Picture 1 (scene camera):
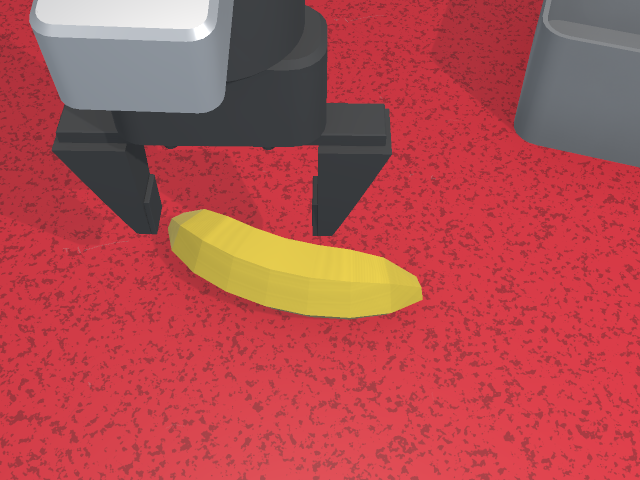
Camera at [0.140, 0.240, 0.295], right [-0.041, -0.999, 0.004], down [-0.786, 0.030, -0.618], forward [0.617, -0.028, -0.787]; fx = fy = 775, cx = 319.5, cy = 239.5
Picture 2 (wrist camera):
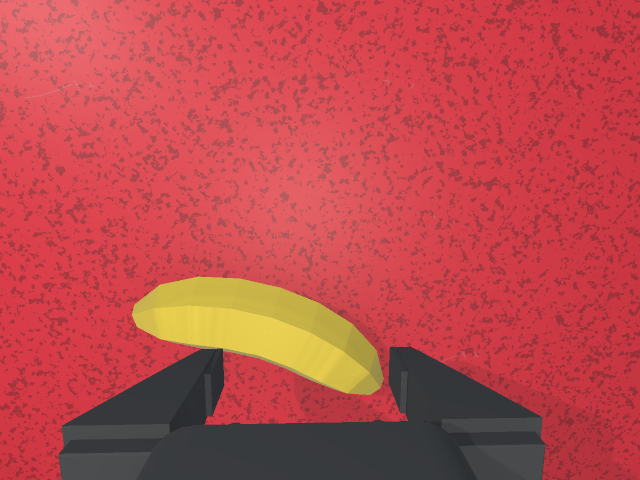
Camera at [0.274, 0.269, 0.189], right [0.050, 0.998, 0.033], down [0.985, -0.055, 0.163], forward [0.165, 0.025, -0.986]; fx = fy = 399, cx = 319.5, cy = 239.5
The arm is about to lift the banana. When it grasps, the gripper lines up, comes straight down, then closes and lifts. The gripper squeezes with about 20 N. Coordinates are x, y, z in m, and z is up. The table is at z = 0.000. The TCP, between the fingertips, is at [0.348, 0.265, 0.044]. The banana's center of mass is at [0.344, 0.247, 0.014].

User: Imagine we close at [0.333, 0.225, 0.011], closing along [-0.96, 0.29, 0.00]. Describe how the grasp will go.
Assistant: It's held firmly, and lifts cleanly.
